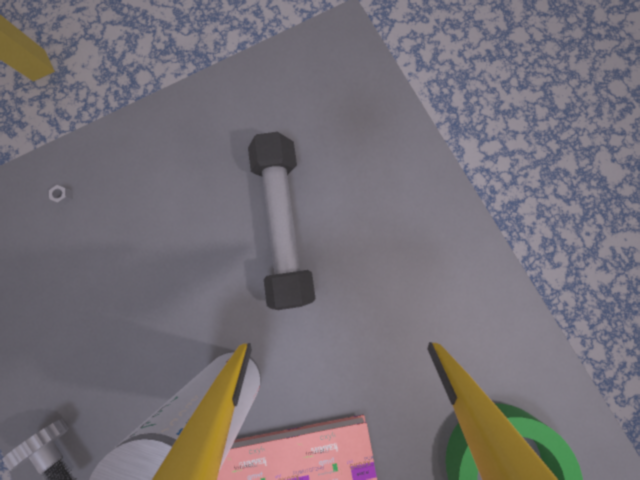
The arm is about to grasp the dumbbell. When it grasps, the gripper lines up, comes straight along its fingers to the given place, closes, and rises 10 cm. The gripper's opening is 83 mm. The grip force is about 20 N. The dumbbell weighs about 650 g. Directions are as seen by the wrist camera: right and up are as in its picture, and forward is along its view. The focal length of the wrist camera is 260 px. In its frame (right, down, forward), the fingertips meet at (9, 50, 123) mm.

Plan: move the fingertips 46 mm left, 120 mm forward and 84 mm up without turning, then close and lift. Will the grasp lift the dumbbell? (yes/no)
no
